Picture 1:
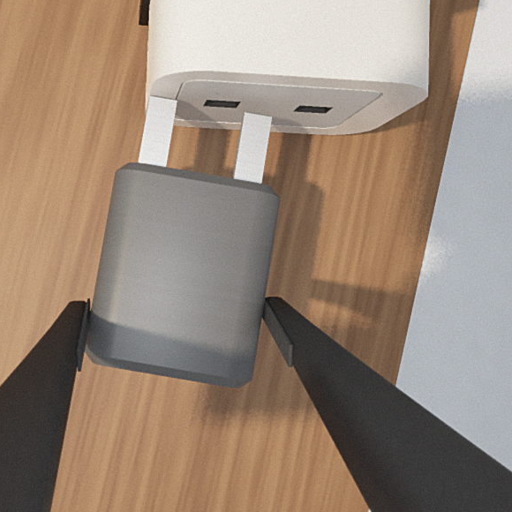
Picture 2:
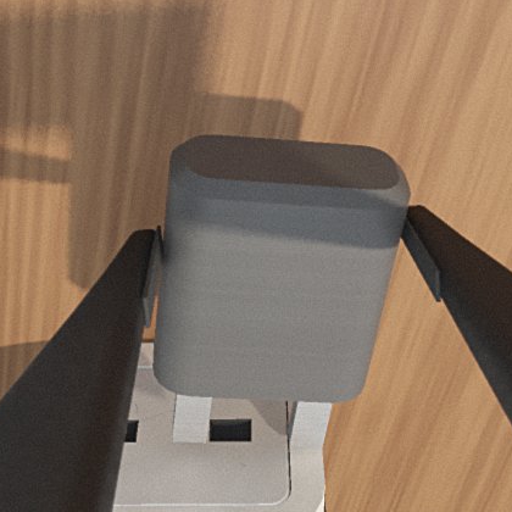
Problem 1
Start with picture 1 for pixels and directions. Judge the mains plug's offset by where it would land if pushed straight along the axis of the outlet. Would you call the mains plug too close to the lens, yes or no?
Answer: Yes
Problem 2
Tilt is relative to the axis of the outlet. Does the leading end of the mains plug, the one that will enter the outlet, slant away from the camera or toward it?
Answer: away
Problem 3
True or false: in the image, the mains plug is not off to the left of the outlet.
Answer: False
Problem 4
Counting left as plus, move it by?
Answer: -13.3 mm
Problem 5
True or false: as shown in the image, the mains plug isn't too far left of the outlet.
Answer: False
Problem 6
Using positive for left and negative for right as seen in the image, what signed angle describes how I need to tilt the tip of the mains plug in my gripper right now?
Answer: 7.1°
